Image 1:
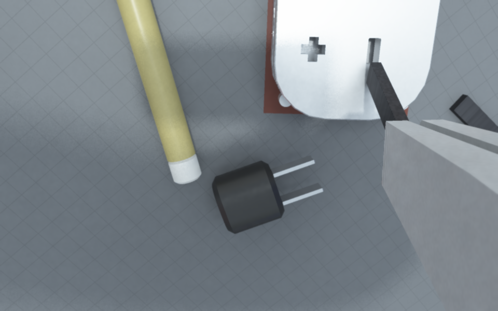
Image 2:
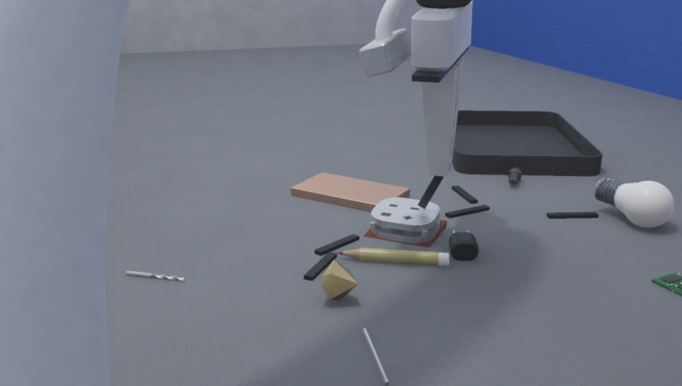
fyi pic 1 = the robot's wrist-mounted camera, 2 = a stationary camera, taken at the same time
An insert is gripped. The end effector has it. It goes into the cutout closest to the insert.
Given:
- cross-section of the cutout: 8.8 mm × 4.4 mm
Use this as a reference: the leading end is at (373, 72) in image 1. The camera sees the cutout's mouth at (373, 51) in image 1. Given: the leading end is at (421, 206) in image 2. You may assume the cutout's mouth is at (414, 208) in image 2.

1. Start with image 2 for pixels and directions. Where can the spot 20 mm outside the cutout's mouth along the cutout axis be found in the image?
(414, 189)
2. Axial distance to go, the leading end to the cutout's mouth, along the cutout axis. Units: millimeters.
3.6 mm
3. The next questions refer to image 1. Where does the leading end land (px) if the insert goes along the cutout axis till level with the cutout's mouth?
(370, 71)
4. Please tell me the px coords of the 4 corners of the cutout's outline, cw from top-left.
(368, 37), (381, 38), (378, 64), (365, 64)
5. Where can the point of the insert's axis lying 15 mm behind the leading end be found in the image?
(384, 98)
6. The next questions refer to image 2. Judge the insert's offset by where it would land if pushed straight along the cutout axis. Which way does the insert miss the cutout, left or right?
right
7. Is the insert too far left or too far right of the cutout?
right
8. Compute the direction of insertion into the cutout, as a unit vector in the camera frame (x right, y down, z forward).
[0.04, 0.91, 0.41]
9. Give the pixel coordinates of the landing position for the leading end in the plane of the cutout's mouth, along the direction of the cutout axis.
(421, 209)
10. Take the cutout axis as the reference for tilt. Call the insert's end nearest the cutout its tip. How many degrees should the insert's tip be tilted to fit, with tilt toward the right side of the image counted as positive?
26°
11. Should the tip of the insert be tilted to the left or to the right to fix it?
The tip should be tilted to the right.
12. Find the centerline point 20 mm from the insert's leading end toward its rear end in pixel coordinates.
(430, 190)
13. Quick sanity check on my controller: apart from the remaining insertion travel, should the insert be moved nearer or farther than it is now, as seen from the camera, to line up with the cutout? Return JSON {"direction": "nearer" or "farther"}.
{"direction": "farther"}
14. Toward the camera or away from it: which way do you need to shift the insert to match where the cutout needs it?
Away
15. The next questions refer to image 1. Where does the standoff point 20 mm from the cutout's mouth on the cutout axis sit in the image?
(393, 54)
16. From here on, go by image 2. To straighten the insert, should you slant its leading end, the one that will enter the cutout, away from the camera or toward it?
toward
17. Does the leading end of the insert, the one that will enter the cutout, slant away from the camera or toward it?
away
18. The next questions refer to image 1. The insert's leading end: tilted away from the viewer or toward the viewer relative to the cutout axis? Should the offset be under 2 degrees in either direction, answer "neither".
Toward
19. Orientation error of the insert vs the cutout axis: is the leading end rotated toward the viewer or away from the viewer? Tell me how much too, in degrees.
7 degrees toward
